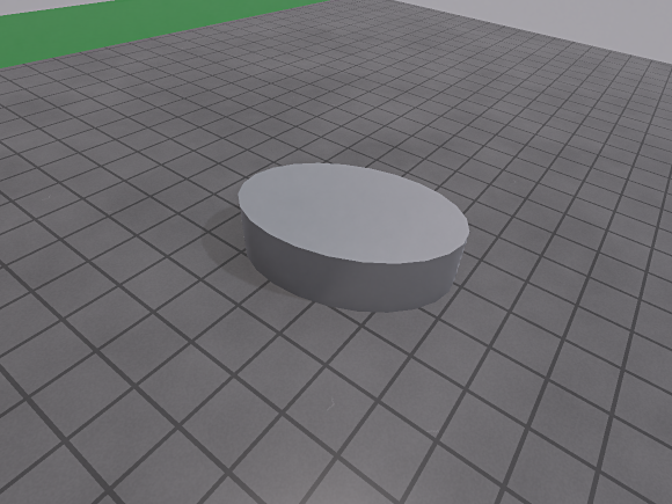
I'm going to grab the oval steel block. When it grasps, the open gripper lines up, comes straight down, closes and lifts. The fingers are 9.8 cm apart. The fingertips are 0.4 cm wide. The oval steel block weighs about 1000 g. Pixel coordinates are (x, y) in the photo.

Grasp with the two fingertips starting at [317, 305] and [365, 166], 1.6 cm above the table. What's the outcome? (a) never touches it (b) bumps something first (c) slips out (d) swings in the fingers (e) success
e
